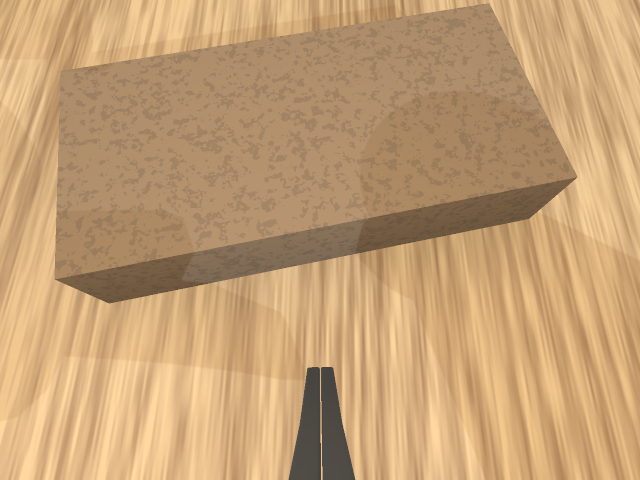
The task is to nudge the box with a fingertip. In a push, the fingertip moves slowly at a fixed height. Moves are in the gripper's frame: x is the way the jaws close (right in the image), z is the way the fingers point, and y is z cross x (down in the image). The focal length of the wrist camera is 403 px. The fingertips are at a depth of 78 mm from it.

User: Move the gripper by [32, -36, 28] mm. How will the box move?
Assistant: It slides, and turns counterclockwise by about 15° (seen from above).
